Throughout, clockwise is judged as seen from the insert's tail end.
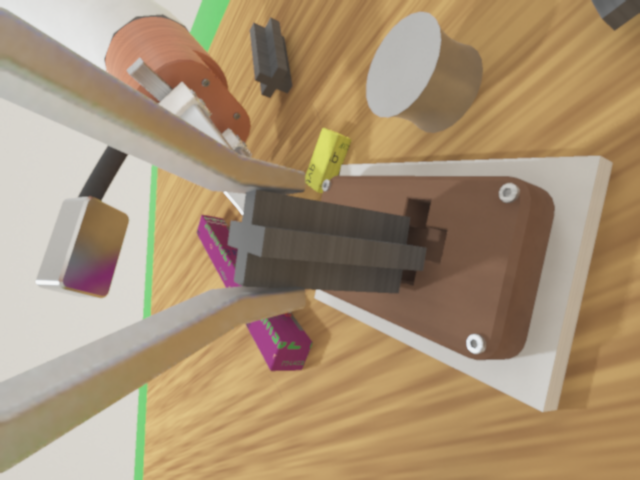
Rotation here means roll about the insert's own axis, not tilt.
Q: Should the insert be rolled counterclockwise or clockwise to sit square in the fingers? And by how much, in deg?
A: 6° counterclockwise
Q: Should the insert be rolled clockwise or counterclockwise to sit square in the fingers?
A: counterclockwise
